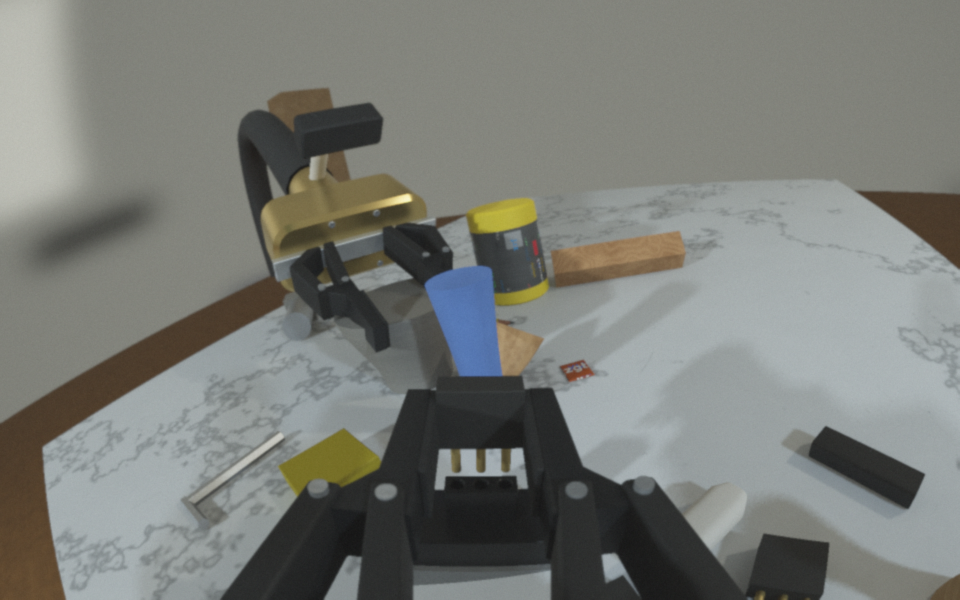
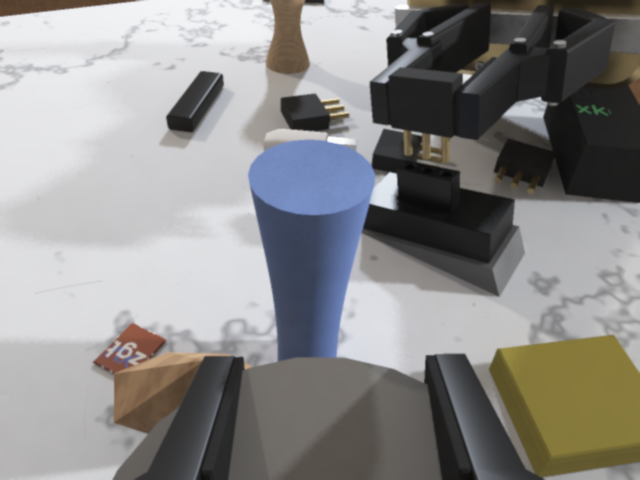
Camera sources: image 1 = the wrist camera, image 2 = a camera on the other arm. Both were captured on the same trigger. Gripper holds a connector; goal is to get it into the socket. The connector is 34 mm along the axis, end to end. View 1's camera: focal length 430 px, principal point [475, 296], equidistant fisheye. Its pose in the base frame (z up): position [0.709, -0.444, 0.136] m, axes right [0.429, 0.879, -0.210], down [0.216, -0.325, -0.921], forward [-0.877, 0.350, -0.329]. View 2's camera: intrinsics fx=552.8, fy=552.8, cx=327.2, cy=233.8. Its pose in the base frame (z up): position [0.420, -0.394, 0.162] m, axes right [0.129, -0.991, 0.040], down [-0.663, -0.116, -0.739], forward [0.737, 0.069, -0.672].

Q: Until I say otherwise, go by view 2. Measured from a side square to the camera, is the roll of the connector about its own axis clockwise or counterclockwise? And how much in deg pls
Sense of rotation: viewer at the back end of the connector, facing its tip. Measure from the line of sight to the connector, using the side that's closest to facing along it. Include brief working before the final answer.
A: Across its tip, its midline runs from [405, 153] to [449, 161]
Square to the camera, that would run from [402, 158] to [451, 156]
So it's rolled about 26° clockwise
So: 26° clockwise
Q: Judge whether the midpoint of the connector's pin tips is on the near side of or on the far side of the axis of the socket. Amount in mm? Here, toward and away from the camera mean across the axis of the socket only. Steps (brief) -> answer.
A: View 2: tip at [426, 157], socket at [427, 169]
View 1: tip at [481, 469], socket at [481, 483]
Let g be the gap along the axis, d the offset away from view 2's camera, and s the offset to the right in view 2
s ≈ -0.3 mm
In view 2 it looks 4.9 mm out along the axis: 0.87 g + 0.5 d = 4.9
In view 1 it looks 4.6 mm out along the axis: 0.71 g - 0.63 d - 0.31 s = 4.6
Solving: g = 5.9 mm, d = -0.5 mm
So: 0.5 mm to the near side
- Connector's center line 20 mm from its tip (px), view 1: [480, 421]
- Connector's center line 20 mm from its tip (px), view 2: [425, 109]
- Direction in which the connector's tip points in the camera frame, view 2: [0.12, 0.80, 0.58]
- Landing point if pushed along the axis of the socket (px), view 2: [426, 170]
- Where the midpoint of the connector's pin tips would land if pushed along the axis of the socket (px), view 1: [481, 482]
